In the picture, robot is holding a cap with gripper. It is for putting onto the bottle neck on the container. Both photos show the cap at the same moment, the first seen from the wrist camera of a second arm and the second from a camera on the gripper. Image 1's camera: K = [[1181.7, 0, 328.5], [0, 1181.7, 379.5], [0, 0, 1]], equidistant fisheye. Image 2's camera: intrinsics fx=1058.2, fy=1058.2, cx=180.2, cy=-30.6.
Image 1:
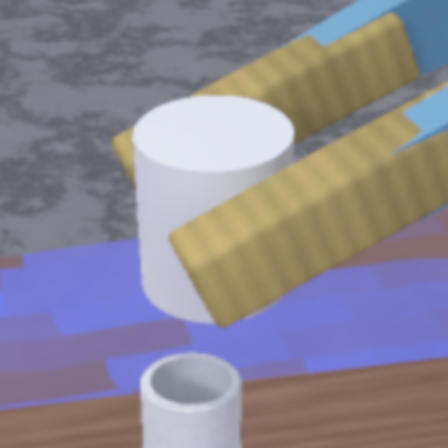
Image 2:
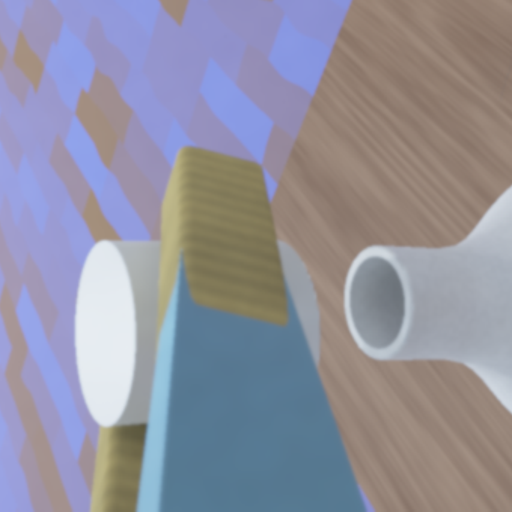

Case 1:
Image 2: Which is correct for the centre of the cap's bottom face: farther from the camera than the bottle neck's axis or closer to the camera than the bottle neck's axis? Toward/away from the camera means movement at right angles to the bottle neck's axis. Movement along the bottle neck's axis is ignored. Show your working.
Image 2: leading end at (280, 323), bottle neck at (376, 301)
Image 1: leading end at (215, 280), bottle neck at (190, 380)
Let g be the gap along the axis, d the offset away from image 2's camera, and s the offset downward in image 2
s ≈ 2.3 mm
In image 2 it looks 9.6 mm out along the axis: 0.79 g + 0.62 d - 0.01 s = 9.6
In image 1 it looks 11.1 mm out along the axis: 0.82 g - 0.44 d - 0.38 s = 11.1
Solving: g = 13.6 mm, d = -1.8 mm
=> Closer
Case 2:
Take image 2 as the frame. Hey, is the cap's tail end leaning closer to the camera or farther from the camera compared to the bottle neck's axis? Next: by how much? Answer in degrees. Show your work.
If it were straight, the cap would be seen about 57° from end-on
It's seen about 61° from end-on
Its tail end leans 61 - 57 = 4° farther from the camera, so its leading end points closer to the camera
=> 4° farther
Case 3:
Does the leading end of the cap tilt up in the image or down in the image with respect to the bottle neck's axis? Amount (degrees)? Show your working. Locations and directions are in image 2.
Leading end at (280, 323)
10 mm back along its center line: (188, 327)
If it were straight, that would be at (192, 323)
The difference has a component of 4.4 px down in the image
At about 10.94 px/mm, that's 4.4 / 10.94 = 0.4 mm
Its tail end leans asin(0.4 / 10) = 2° that way, so its leading end points up in the image
=> 2° up
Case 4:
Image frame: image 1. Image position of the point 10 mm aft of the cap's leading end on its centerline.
(214, 203)
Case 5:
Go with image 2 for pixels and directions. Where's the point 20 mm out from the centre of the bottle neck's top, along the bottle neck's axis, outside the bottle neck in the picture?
(216, 299)
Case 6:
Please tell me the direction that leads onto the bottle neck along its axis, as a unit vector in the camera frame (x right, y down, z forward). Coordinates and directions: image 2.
[0.88, 0.15, 0.45]
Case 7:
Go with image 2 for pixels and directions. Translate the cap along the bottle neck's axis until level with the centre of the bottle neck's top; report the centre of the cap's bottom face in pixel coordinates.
(387, 324)
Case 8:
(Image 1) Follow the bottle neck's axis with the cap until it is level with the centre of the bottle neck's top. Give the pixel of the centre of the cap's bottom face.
(215, 380)
